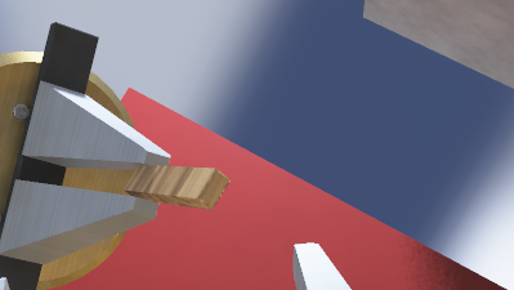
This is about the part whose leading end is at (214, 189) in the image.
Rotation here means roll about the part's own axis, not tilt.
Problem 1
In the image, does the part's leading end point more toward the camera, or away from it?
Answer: Toward
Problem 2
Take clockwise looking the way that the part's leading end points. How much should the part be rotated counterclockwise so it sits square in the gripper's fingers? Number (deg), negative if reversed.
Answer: -20
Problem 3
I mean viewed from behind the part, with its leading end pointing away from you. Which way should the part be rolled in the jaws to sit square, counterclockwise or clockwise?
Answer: Clockwise
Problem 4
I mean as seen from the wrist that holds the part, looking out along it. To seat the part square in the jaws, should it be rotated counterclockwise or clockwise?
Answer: Clockwise
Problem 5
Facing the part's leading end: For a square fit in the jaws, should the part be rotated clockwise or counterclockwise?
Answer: Counterclockwise
